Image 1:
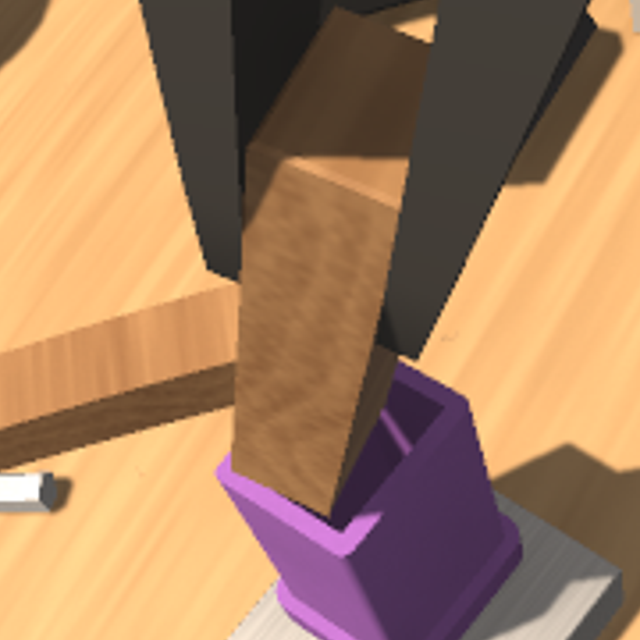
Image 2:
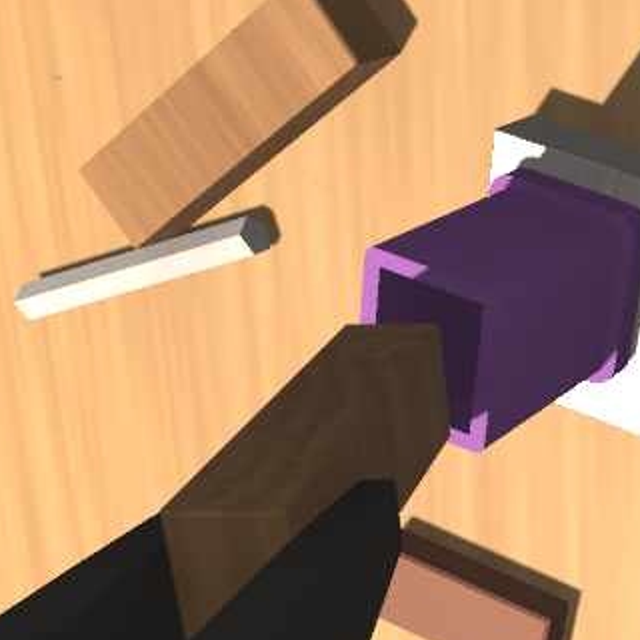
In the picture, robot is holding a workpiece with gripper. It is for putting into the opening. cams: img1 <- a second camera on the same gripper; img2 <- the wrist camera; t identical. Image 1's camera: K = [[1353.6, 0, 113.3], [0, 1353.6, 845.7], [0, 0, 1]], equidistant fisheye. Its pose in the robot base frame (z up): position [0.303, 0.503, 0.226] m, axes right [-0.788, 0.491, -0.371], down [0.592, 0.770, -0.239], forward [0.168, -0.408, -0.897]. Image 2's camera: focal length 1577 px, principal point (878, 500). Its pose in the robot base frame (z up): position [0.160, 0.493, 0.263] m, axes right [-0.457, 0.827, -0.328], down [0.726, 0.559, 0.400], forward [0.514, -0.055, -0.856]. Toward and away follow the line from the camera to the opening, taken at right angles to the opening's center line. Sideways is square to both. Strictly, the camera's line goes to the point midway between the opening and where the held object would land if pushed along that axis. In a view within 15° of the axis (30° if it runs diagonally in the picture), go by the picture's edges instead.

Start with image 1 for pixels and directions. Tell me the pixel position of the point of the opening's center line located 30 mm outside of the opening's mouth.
(267, 281)
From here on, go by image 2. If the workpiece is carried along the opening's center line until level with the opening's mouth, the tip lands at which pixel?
(416, 370)
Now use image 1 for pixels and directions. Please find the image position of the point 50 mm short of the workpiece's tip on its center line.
(354, 182)
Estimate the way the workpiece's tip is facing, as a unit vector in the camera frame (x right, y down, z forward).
[0.06, 0.12, 0.99]
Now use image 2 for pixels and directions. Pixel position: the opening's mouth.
(425, 352)
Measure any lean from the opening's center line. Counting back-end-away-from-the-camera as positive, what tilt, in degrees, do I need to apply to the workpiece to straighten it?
18 degrees
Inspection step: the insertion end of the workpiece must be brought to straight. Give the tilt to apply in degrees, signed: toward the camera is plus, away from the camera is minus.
18°
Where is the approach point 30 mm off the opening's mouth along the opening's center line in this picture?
(276, 434)
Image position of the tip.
(400, 379)
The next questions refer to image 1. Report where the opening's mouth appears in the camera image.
(340, 437)
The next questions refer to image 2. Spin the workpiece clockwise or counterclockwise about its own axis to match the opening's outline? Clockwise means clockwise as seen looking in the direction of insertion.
clockwise
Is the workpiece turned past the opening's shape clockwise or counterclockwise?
counterclockwise
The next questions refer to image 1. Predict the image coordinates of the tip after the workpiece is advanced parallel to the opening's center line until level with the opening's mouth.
(316, 453)
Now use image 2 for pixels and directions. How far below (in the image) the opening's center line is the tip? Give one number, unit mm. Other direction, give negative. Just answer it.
+1.5
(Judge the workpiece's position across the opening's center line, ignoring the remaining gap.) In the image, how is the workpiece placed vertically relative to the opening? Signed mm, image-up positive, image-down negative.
-1.5 mm
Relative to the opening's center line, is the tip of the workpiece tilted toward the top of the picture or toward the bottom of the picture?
up
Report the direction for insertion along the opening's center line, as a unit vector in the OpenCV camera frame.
[0.33, -0.40, 0.86]
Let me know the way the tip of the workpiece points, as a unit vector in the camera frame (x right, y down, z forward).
[-0.01, -0.40, 0.92]
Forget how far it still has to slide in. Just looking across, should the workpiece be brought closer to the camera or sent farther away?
closer
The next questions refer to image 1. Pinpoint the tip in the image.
(308, 437)
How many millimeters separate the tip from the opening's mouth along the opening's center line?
3.5 mm
